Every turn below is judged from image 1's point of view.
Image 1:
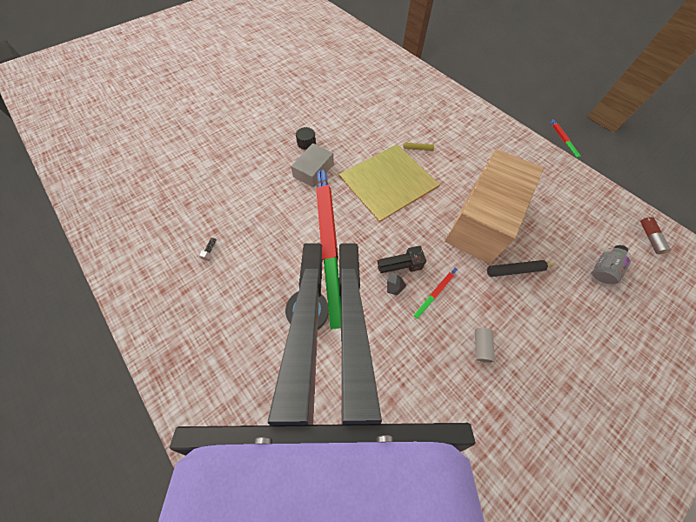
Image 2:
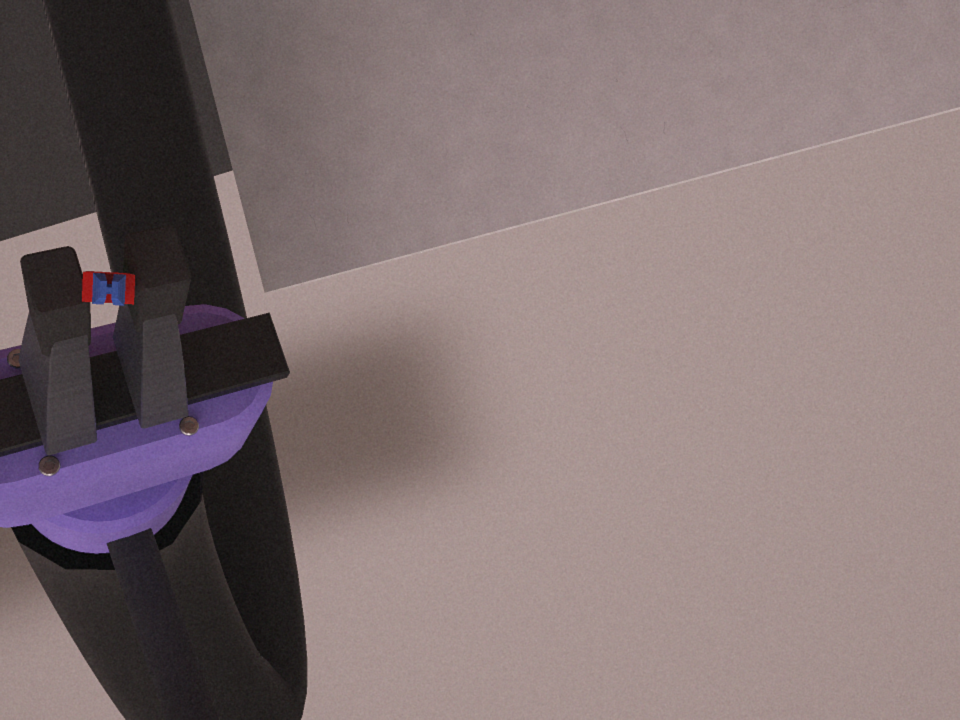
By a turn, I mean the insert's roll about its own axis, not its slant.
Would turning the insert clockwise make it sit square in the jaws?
yes

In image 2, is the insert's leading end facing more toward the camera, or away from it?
toward

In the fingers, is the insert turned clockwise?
no

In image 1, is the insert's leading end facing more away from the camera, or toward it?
away
